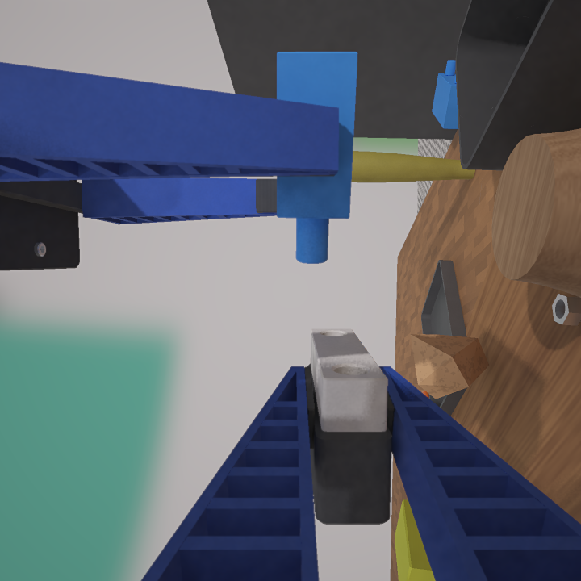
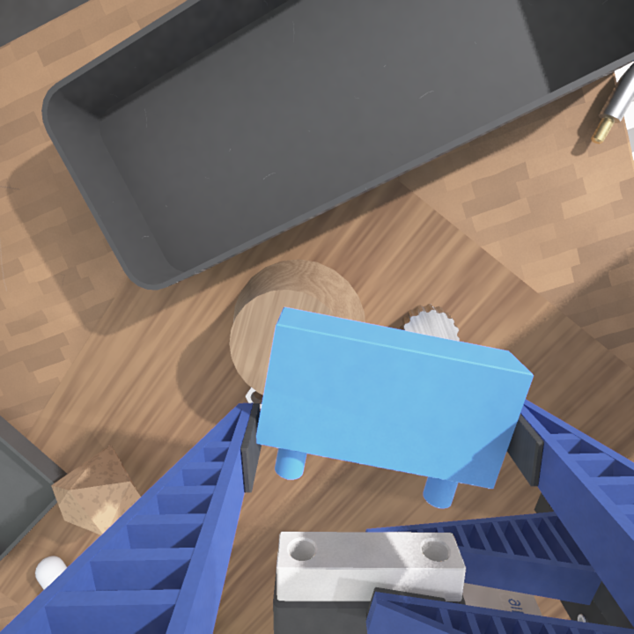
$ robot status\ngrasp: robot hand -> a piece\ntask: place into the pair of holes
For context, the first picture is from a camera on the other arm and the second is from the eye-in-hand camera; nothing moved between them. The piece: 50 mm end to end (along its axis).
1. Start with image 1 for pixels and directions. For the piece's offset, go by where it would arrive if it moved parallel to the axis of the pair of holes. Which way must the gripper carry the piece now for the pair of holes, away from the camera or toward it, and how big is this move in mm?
Toward the camera, 3.6 mm.

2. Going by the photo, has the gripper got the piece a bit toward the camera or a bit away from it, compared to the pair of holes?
A bit away from the camera, 3.6 mm.

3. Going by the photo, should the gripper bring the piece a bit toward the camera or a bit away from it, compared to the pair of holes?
A bit toward the camera, 3.6 mm.

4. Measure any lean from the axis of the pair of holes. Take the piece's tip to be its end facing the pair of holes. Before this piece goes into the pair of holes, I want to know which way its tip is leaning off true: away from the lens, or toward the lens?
Away from the lens

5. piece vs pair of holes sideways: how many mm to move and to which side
10.0 mm, right
